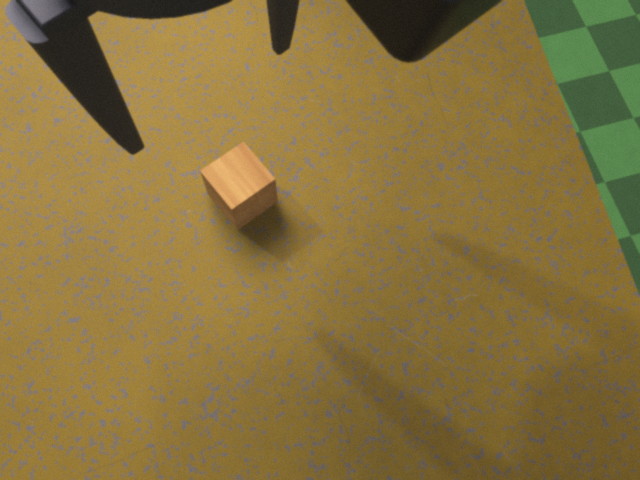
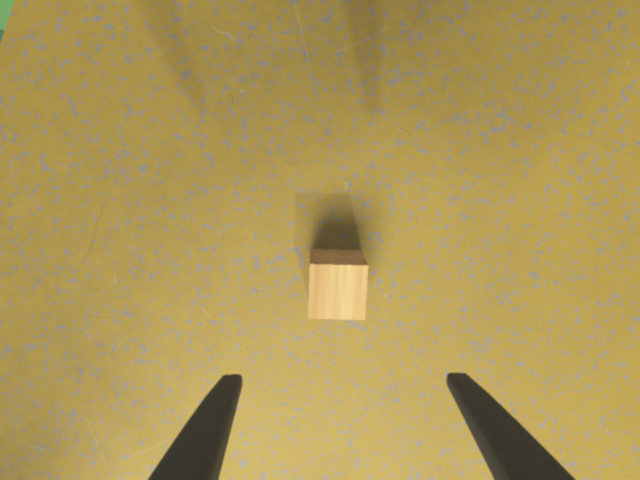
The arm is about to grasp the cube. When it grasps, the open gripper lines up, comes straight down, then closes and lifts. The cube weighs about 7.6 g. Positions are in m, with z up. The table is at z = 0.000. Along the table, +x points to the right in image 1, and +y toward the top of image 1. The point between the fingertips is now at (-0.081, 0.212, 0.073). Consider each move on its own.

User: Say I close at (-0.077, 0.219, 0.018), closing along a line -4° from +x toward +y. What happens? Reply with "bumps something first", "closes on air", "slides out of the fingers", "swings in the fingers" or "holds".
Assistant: slides out of the fingers

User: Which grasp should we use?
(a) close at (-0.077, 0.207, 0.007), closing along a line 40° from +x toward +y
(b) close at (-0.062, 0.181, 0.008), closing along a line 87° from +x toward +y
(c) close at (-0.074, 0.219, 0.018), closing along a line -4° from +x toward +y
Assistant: (a)

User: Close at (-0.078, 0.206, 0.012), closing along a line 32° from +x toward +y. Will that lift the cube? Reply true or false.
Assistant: true

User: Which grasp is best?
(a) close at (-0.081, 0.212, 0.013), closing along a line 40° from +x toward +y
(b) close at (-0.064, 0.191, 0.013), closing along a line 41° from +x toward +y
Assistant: (a)

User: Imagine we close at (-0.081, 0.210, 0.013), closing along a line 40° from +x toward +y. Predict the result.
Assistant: It's held firmly, and lifts cleanly.

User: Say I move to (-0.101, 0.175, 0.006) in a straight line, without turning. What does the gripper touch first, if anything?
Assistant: The cube
